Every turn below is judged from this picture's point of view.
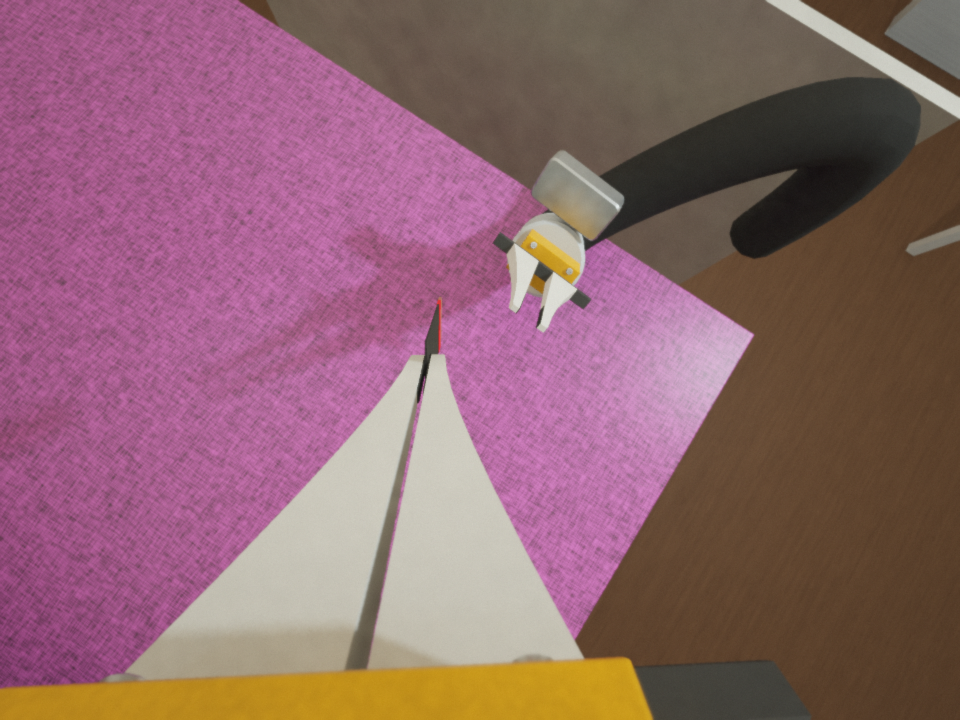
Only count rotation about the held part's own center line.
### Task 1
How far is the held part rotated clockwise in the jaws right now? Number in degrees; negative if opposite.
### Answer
3
